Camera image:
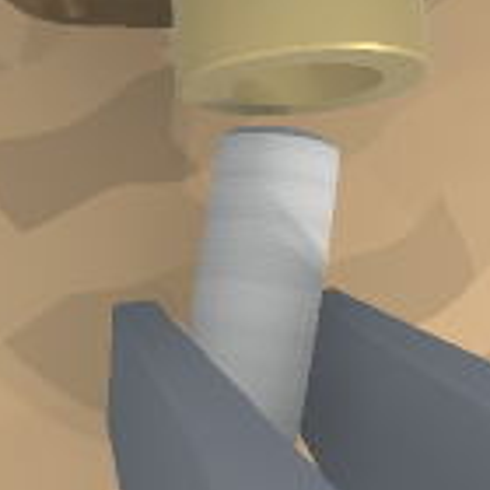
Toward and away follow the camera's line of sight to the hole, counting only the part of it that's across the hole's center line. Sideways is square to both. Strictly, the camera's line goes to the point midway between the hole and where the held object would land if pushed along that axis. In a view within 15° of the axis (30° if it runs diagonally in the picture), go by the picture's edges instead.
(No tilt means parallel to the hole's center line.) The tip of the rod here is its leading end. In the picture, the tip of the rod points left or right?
right
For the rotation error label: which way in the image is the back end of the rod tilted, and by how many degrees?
Left, 10°
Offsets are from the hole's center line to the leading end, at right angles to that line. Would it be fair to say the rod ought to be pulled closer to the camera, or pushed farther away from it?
pulled
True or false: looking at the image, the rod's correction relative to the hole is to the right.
True
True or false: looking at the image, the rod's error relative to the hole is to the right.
False
